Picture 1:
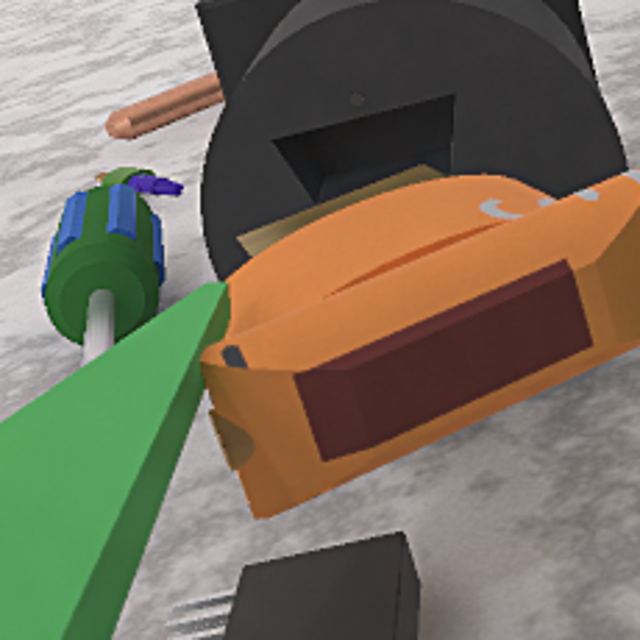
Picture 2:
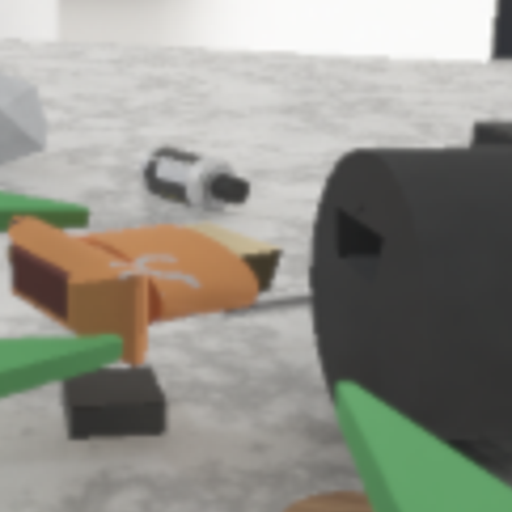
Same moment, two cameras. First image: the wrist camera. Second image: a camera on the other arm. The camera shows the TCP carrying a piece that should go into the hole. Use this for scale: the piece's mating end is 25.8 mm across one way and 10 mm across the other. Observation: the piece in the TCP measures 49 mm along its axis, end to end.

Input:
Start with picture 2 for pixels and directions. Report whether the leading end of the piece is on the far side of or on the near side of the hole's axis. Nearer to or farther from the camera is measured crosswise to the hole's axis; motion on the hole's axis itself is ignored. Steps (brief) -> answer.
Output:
Picture 2: leading end at [245, 256], hole at [356, 246]
Picture 1: leading end at [341, 234], hole at [373, 152]
Let g be the gap along the axis, d the offset away from picture 2's camera, and s the offset downward in picture 2
s ≈ 1.5 mm
In picture 2 it looks 23.7 mm out along the axis: 0.93 g + 0.37 d = 23.7
In picture 1 it looks -1.8 mm across the axis (right is positive): -0.72 d + 0.69 s = -1.8
Solving: g = 23.9 mm, d = 3.9 mm
Answer: Far side

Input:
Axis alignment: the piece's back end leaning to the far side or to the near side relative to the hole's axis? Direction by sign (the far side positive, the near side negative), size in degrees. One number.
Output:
-21

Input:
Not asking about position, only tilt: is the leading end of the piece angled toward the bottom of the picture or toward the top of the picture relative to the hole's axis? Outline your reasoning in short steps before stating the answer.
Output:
Leading end at [245, 256]
30 mm back along its center line: [127, 275]
If it were straight, that would be at [108, 261]
The difference has a component of 13.7 px toward the bottom of the picture
At about 4.84 px/mm, that's 13.7 / 4.84 = 2.8 mm
Its back end leans asin(2.8 / 30) = 5° that way, so its leading end points toward the top of the picture
Answer: Up
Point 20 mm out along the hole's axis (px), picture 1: [363, 198]
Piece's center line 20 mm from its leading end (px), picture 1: [390, 274]
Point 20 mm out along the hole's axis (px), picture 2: [268, 249]
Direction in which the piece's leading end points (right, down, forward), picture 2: [0.84, -0.11, 0.53]
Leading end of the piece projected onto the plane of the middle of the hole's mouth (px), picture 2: [349, 253]
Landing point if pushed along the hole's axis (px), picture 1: [355, 175]

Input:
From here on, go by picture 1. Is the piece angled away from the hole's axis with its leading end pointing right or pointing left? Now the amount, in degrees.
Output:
Left, 19°
